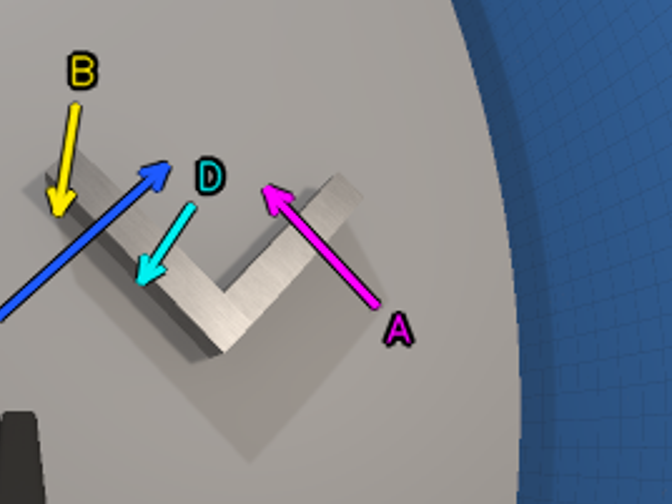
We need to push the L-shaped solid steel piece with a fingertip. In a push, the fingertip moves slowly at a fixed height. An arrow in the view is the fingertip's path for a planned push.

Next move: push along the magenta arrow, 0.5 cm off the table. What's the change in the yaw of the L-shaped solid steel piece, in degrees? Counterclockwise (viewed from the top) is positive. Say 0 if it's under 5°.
30
